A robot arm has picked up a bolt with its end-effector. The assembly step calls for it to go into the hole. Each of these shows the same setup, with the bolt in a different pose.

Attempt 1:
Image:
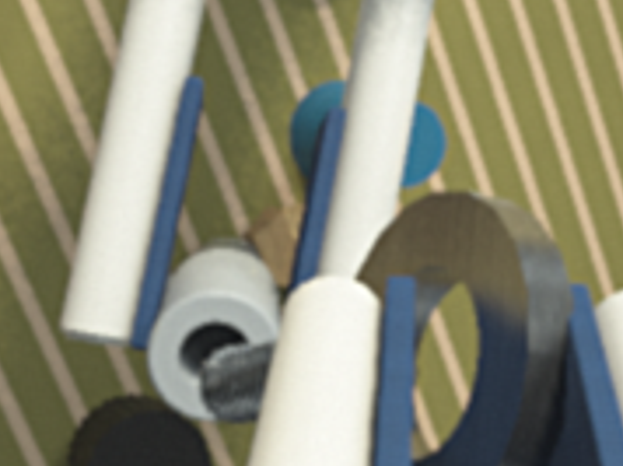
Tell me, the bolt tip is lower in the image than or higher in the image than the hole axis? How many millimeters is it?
0.5 mm lower

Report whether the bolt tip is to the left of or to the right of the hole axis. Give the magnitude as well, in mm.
2.0 mm right

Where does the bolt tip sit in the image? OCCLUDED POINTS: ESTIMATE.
[232, 385]

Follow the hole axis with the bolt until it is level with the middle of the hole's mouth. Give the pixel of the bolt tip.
[234, 361]

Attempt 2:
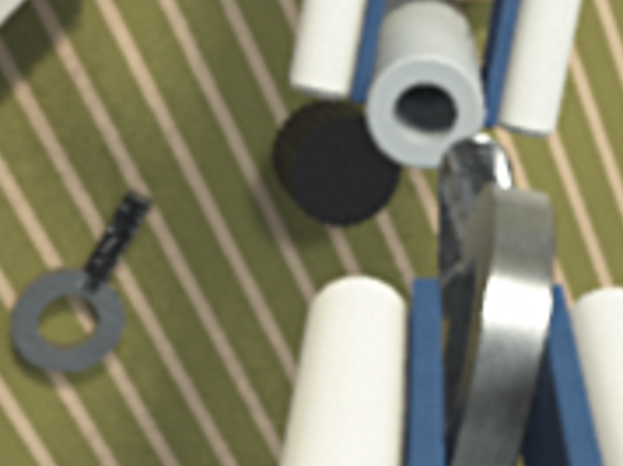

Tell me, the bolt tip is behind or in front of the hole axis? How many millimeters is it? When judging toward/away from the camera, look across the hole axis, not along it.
1.8 mm in front

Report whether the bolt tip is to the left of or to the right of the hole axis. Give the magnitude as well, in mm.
5.4 mm right

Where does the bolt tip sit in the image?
[475, 168]

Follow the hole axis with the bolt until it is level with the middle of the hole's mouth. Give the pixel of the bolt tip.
[467, 98]
